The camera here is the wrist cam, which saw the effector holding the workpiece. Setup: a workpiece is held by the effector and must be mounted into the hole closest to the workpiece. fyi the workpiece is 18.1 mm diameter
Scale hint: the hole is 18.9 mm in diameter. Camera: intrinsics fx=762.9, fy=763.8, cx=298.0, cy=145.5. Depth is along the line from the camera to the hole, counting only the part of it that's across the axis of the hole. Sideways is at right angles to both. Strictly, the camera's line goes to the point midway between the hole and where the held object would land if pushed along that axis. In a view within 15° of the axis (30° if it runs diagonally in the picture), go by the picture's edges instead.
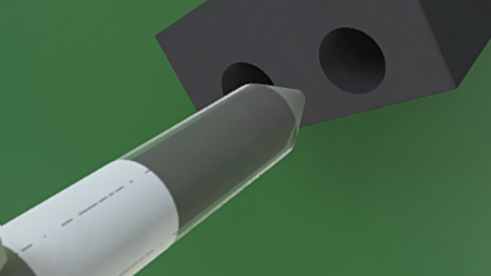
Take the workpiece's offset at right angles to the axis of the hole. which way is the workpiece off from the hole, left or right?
left

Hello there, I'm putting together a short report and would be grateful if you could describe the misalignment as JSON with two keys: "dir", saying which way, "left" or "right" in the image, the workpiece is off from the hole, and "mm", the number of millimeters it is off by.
{"dir": "left", "mm": 3.3}

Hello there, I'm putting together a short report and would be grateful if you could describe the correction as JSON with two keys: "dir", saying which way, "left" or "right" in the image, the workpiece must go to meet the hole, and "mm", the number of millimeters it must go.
{"dir": "right", "mm": 3.3}

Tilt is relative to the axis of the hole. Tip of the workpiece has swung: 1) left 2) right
2

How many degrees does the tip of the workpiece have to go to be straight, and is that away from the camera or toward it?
5°, toward the camera

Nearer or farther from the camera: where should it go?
nearer
